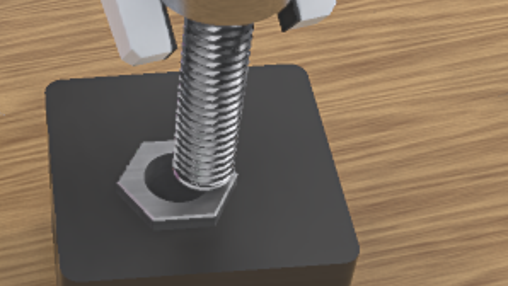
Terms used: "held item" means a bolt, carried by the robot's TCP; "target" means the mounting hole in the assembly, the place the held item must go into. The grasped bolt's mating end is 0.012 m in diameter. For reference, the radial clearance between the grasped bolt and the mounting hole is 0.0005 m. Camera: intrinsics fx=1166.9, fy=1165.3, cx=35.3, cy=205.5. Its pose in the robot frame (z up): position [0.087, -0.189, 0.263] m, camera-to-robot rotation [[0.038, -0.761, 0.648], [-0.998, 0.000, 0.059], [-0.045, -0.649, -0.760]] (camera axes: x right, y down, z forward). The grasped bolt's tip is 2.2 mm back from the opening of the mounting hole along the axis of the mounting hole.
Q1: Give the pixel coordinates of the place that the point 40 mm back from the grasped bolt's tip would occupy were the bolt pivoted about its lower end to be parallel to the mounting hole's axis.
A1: (218, 7)

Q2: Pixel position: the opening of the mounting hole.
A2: (177, 177)

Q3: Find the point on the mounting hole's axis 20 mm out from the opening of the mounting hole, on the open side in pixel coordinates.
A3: (182, 103)

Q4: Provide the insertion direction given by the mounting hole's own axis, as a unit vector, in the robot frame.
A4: [0.00, 0.00, -1.00]

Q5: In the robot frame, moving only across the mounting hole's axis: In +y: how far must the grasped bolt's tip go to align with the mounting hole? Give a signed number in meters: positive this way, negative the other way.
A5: 0.0047

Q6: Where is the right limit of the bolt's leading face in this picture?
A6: (233, 172)

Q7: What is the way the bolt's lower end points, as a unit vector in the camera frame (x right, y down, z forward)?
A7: [0.03, 0.66, 0.75]

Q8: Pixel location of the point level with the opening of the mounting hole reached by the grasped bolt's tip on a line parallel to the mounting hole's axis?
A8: (202, 177)

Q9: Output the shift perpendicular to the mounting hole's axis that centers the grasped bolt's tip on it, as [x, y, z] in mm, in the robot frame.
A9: [0.1, 4.7, 0.0]

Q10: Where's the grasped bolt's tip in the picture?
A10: (202, 169)
